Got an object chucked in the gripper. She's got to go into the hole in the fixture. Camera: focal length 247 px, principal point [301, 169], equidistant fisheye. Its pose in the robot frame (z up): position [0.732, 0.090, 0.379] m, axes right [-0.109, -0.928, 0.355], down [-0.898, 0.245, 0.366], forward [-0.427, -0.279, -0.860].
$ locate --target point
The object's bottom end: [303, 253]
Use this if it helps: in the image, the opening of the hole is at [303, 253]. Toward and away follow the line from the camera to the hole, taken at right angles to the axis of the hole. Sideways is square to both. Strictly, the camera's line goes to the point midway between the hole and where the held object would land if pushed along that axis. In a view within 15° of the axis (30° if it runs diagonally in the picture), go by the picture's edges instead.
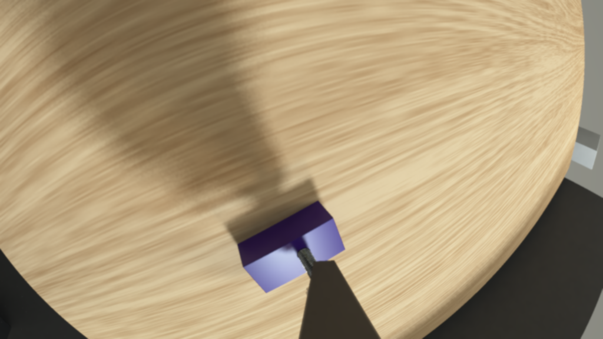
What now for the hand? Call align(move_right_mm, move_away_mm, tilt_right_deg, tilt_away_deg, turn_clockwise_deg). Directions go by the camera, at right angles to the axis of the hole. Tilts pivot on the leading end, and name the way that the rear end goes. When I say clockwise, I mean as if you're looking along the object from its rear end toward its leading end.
align(0.0, 0.1, 0, 0, 0)
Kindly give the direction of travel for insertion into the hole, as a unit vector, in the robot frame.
[0.00, 0.00, -1.00]
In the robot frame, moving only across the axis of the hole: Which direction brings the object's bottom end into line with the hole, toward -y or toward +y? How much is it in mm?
0 mm
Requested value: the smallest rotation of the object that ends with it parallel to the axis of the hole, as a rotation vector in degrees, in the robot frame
[0, 0, 0]
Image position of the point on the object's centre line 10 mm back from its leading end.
[310, 264]
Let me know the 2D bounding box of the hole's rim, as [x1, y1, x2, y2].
[296, 247, 310, 258]
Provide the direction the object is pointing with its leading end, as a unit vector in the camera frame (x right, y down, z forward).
[-0.36, -0.36, 0.86]
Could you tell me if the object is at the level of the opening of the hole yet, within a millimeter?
yes
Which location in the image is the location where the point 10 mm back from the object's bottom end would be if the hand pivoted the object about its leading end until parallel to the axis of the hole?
[310, 264]
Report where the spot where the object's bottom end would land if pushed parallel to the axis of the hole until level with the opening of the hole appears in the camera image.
[303, 253]
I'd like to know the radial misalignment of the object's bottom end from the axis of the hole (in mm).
0 mm
